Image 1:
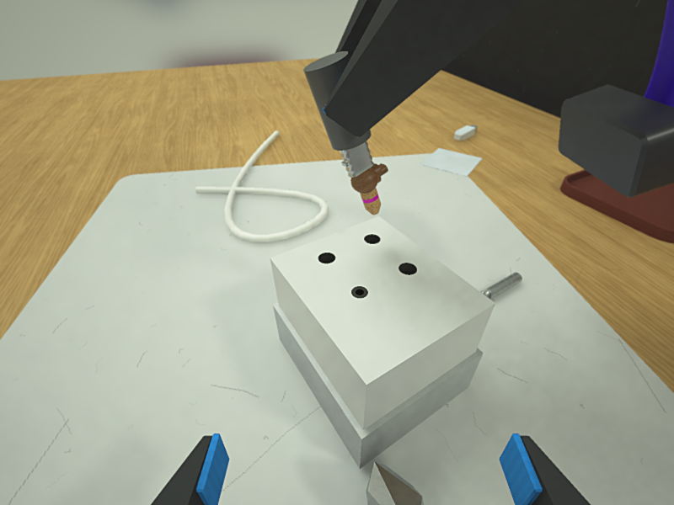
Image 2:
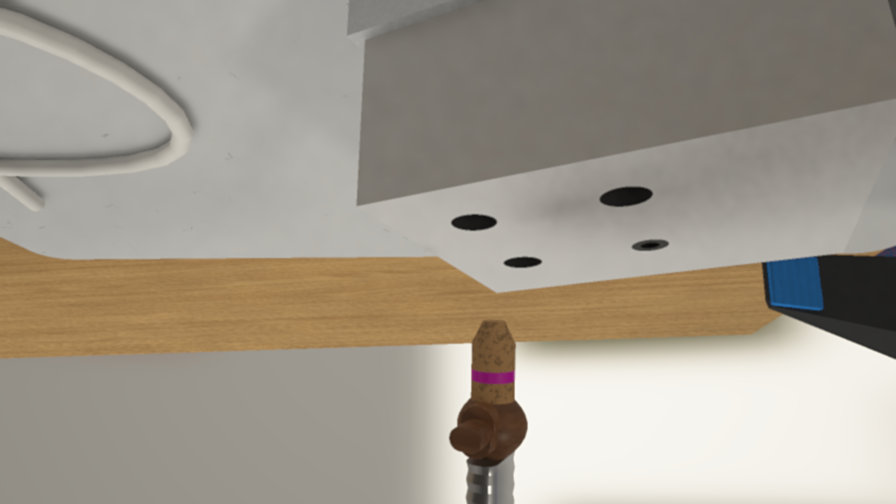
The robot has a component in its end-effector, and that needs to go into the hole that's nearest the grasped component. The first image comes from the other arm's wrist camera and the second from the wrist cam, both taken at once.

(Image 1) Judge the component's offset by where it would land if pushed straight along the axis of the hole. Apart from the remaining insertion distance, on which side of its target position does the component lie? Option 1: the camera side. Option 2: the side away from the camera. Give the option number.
1
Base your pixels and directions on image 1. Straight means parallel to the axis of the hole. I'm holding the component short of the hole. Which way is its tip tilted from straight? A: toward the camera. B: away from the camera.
B
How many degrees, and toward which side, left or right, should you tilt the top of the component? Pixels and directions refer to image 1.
18 degrees, right
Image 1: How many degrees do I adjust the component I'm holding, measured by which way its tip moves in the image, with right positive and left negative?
-18°
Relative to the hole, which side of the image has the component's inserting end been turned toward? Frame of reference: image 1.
Right
